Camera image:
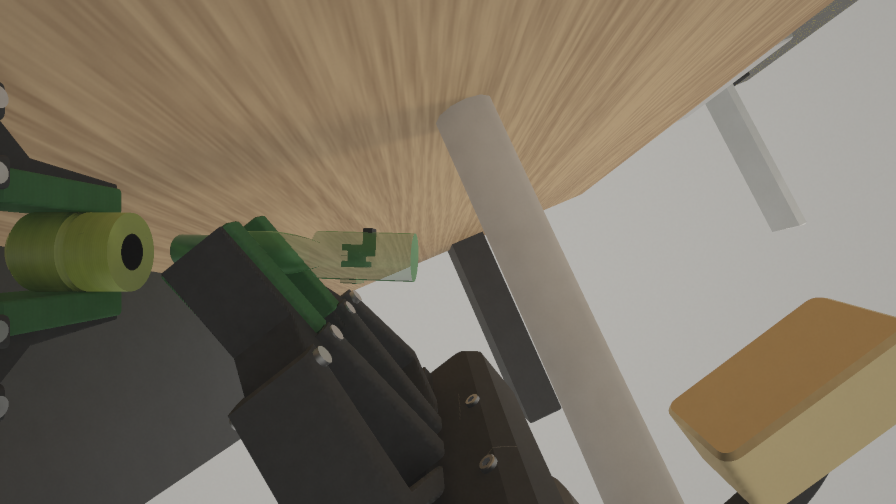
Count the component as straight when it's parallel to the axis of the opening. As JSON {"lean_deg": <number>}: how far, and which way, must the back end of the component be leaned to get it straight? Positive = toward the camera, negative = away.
{"lean_deg": -11}
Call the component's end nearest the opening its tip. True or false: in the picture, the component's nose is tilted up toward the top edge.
True
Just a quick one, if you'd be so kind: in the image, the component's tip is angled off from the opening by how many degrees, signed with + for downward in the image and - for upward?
-2°
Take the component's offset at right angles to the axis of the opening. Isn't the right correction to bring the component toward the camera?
Yes
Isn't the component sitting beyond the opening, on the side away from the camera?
Yes
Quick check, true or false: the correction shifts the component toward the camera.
True
